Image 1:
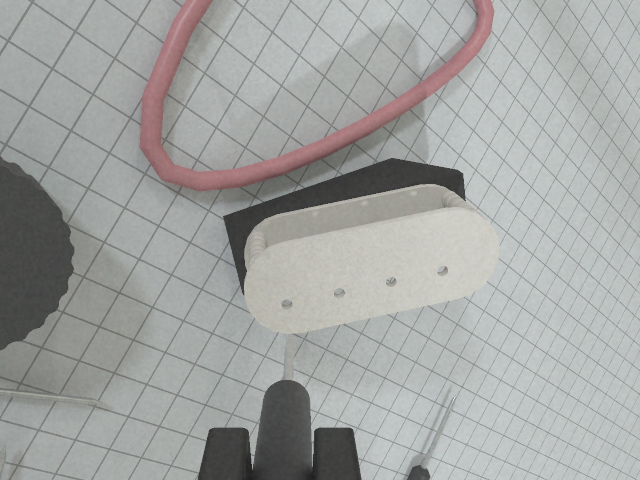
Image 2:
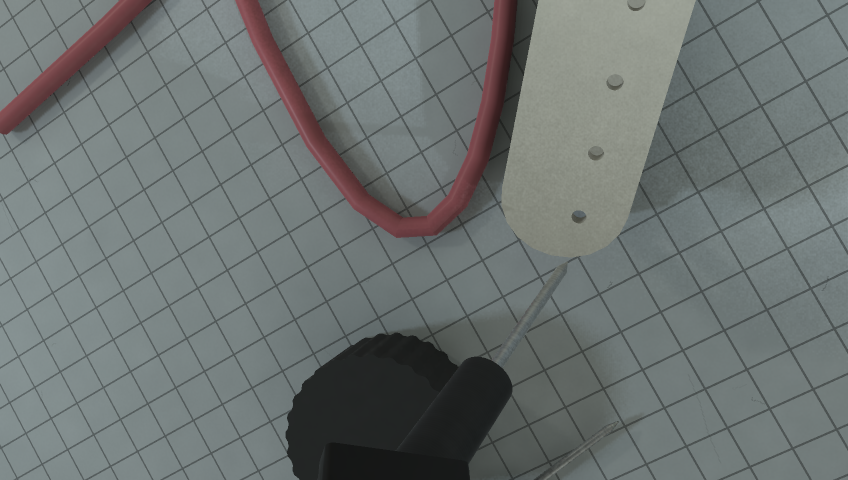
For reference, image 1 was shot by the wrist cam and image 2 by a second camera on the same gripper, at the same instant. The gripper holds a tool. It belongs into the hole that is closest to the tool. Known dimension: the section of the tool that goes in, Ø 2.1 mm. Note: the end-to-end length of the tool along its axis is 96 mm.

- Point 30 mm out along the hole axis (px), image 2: (562, 292)
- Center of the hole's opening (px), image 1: (286, 304)
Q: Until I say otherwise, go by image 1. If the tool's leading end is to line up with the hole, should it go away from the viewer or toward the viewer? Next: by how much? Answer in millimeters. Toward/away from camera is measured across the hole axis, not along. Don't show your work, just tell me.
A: 0 mm
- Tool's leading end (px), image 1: (290, 337)
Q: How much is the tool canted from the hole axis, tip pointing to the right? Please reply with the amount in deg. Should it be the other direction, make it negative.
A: 3
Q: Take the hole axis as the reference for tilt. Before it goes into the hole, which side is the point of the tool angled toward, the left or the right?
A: It's angled toward the right.
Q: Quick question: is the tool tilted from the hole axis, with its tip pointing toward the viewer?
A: No
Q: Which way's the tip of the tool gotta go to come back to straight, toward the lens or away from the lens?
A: Toward
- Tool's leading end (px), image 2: (567, 262)
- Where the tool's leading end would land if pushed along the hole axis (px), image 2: (576, 217)
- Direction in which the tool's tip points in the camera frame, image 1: [-0.03, -0.15, 0.99]
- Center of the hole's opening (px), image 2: (578, 216)
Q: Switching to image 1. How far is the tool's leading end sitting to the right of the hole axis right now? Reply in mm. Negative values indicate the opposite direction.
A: 0
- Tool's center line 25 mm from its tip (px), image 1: (288, 376)
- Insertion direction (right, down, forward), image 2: [0.29, -0.47, 0.83]
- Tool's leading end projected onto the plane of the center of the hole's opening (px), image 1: (285, 303)
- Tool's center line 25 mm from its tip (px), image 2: (517, 335)
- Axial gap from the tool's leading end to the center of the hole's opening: 19 mm
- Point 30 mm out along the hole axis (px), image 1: (295, 362)
